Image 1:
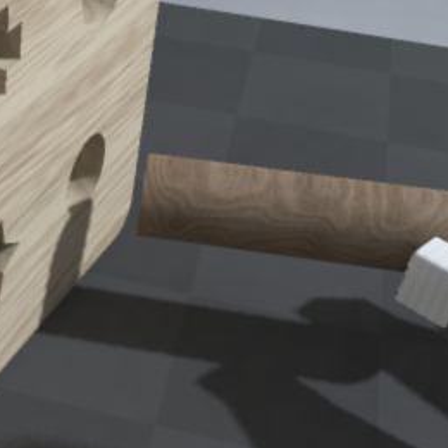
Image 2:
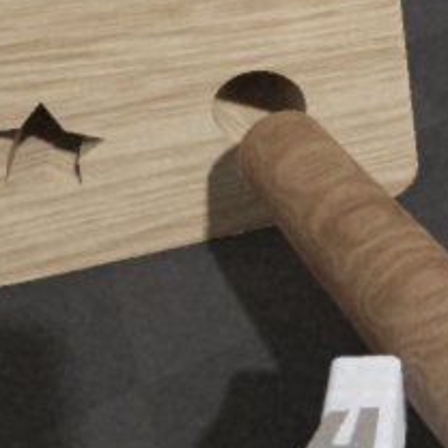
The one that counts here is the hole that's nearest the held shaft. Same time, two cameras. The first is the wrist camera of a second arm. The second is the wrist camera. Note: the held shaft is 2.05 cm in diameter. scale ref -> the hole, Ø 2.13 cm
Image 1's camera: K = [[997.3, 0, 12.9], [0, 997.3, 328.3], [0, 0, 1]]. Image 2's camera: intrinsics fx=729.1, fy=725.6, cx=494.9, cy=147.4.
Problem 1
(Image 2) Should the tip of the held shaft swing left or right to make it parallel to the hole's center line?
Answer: Right
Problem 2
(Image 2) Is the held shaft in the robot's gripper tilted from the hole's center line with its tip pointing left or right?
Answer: Left
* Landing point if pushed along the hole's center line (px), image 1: (90, 176)
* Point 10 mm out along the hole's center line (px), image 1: (122, 186)
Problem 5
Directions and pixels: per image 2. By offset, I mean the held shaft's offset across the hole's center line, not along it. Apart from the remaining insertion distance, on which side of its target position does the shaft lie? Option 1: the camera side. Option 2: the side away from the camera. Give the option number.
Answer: 2
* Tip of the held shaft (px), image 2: (281, 151)
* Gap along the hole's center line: 15 mm
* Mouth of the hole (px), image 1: (86, 174)
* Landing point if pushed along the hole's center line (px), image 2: (275, 116)
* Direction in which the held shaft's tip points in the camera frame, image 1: [-0.98, -0.15, 0.14]
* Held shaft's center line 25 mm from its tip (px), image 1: (244, 208)
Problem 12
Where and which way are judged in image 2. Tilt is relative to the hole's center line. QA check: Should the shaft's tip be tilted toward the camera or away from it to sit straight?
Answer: The tip should be tilted 3° toward the camera.
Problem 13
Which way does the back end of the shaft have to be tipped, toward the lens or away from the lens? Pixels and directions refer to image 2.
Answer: Away from the lens
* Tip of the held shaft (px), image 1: (143, 194)
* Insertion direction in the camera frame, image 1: [-0.86, -0.36, 0.35]
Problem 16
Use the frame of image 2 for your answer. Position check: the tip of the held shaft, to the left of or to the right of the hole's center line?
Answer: Right
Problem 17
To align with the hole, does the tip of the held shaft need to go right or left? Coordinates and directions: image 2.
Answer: Left
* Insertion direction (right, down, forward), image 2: [-0.32, -0.57, 0.76]
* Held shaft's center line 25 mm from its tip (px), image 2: (332, 210)
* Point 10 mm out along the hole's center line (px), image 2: (263, 133)
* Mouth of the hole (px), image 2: (260, 110)
